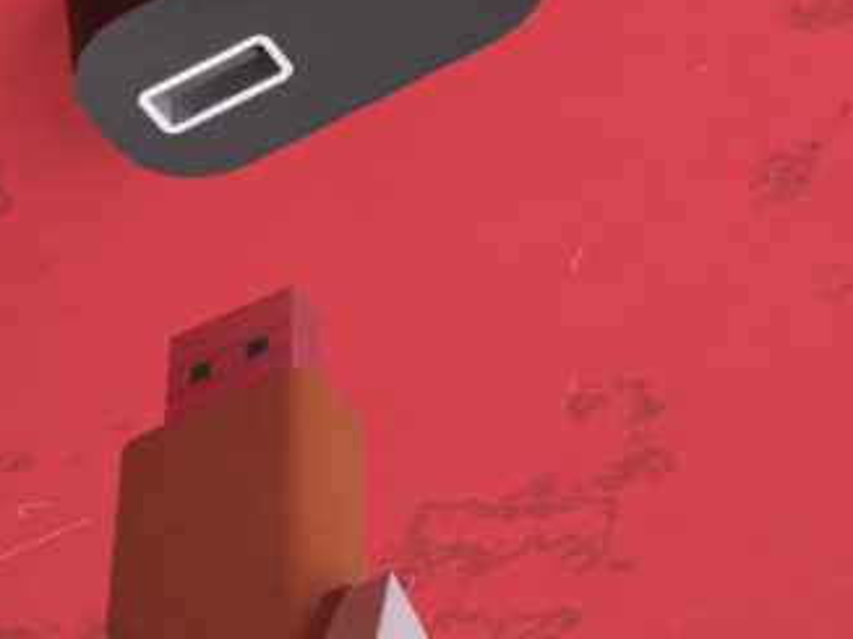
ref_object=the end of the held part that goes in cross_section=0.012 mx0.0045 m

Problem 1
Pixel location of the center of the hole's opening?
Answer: (216, 84)
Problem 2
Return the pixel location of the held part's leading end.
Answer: (244, 325)
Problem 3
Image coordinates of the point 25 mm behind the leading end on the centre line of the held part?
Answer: (238, 570)
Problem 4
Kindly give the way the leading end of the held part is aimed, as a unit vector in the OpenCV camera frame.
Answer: [-0.16, -0.61, 0.78]
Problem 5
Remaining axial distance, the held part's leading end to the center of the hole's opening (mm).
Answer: 29.9 mm
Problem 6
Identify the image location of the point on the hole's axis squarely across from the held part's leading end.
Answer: (257, 318)
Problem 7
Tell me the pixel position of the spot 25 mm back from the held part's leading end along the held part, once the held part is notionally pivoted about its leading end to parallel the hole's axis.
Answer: (287, 574)
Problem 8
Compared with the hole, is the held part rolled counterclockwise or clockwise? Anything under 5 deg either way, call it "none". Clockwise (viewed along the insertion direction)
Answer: none
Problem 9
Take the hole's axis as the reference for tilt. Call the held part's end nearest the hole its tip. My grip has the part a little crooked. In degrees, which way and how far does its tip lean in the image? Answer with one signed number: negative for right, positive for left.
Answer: -8°
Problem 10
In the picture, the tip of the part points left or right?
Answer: right
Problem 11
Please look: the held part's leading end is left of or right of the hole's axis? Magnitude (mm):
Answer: Left, 1.2 mm
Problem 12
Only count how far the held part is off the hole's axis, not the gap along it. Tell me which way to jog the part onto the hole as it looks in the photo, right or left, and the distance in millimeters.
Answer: Right, 1.2 millimeters
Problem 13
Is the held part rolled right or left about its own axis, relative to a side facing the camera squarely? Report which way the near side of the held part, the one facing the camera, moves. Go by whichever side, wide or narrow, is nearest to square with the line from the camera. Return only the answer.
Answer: Left
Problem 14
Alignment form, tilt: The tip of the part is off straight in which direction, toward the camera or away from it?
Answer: The tip is off straight by 4° away from the camera.
